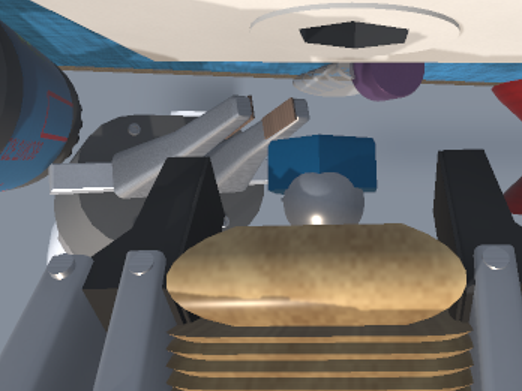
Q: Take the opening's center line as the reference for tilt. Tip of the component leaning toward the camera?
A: No
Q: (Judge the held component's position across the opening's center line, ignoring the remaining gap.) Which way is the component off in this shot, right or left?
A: It's off to the left.
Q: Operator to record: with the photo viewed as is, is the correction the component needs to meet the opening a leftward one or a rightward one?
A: Rightward
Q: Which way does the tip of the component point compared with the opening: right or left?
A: Left
